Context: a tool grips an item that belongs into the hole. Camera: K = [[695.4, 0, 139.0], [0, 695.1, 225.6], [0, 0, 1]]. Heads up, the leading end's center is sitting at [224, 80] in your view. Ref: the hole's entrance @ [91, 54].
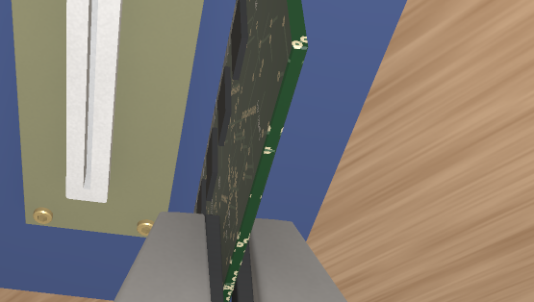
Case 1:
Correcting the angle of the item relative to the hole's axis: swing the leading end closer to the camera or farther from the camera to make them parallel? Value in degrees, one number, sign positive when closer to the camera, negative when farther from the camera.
-1

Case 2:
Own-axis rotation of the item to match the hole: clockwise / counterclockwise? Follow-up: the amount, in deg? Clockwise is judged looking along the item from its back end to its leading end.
clockwise, 1 deg

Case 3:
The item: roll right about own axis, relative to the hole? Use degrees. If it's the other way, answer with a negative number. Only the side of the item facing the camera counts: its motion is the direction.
-1

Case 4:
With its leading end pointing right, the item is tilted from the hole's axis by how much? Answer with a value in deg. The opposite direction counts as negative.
-1

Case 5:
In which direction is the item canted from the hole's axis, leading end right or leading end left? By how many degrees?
left, 1 deg

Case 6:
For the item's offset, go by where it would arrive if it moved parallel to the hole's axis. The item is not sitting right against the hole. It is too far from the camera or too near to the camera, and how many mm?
Too near to the camera, by 10.3 mm.

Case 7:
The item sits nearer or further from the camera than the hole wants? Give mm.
Nearer, 10.3 mm.

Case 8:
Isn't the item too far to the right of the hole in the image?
Yes

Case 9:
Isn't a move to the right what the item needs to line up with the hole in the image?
No

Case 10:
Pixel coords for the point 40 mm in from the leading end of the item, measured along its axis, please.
[226, 243]

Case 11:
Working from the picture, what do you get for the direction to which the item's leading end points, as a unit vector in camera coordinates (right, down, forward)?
[0.07, -0.77, 0.64]

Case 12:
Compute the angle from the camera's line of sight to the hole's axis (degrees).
36 deg

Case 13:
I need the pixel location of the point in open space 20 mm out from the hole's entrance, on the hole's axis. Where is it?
[79, 113]

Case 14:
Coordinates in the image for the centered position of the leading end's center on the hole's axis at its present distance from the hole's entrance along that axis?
[80, 106]

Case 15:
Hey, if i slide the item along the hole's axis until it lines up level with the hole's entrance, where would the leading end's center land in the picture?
[224, 28]

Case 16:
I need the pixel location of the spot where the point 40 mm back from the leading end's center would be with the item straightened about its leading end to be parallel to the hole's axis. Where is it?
[223, 240]
